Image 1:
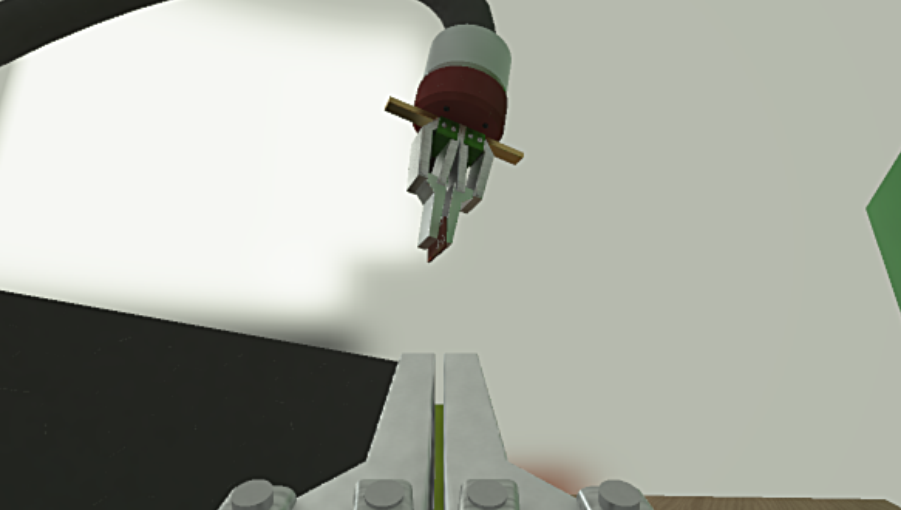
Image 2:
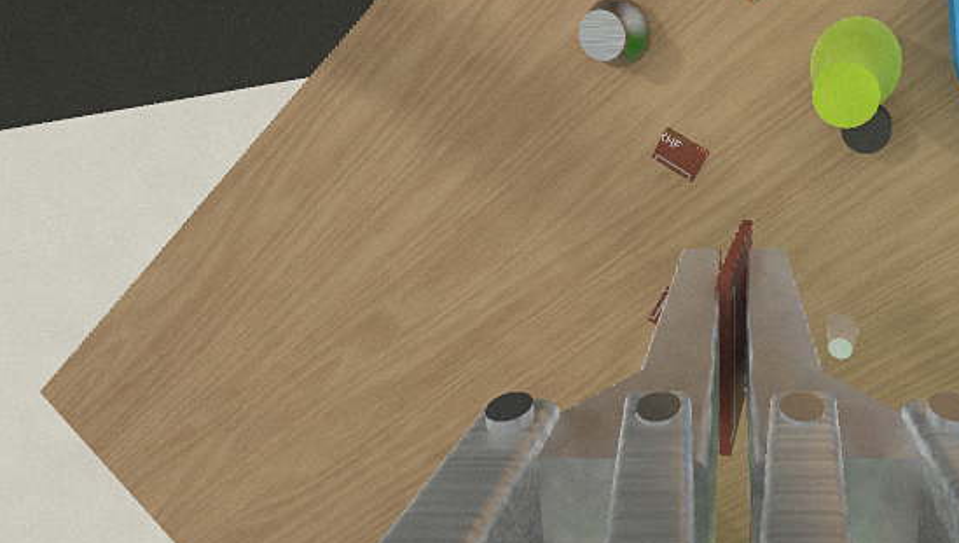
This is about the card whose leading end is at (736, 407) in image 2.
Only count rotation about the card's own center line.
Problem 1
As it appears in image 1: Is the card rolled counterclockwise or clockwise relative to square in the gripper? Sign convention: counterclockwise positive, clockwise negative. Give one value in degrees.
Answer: +9
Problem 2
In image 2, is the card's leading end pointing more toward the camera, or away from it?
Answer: Away
